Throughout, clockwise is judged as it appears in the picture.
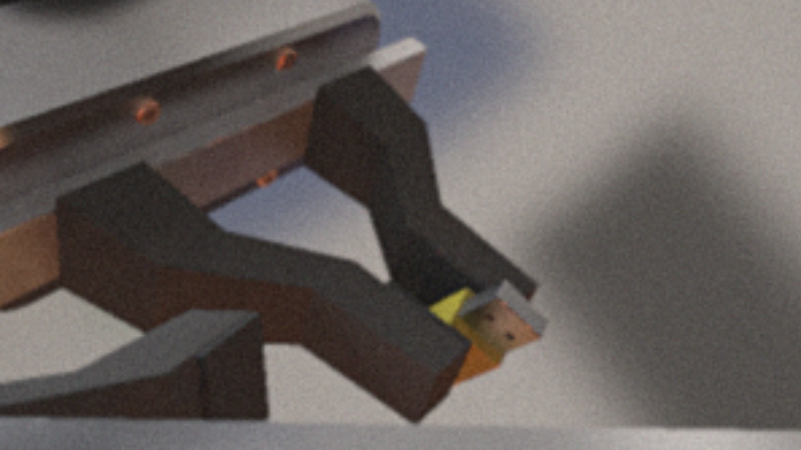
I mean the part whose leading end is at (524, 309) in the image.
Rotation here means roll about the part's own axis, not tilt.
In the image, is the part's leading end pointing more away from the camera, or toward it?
Toward
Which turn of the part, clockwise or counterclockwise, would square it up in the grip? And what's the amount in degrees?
16.6 deg clockwise
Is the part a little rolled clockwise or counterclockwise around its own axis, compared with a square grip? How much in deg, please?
16.6 deg counterclockwise
